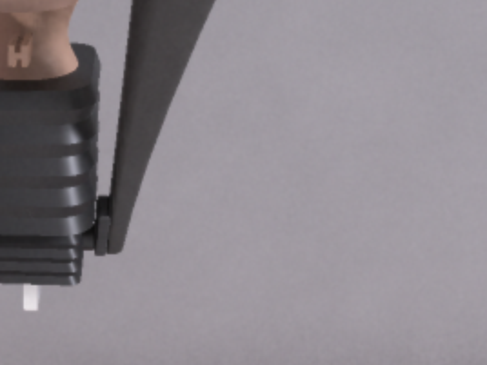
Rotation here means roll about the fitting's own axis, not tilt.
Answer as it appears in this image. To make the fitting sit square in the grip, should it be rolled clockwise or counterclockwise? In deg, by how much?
Counterclockwise, 7°

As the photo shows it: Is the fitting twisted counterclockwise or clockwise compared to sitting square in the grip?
Clockwise

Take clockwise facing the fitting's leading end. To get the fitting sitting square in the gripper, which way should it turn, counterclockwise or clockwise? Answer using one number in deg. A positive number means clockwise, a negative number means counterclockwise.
7
